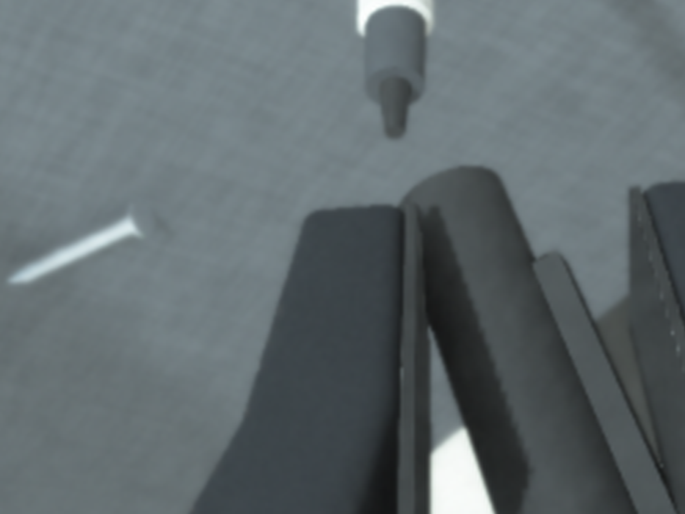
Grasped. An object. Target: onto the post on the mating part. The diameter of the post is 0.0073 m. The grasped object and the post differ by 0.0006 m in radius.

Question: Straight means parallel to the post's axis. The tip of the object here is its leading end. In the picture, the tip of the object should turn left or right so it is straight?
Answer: right
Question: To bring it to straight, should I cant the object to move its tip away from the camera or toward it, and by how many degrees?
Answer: Tip away from the camera, 4°
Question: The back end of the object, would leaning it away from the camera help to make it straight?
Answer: No
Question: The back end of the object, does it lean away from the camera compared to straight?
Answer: Yes
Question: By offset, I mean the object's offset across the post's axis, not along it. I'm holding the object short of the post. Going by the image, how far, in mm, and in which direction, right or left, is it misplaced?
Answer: 5.1 mm, right
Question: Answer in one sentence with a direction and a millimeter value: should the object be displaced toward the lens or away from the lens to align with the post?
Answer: It should be displaced 5.4 mm away from the lens.
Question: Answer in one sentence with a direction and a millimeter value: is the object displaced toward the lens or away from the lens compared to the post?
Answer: It is displaced 5.4 mm toward the lens.
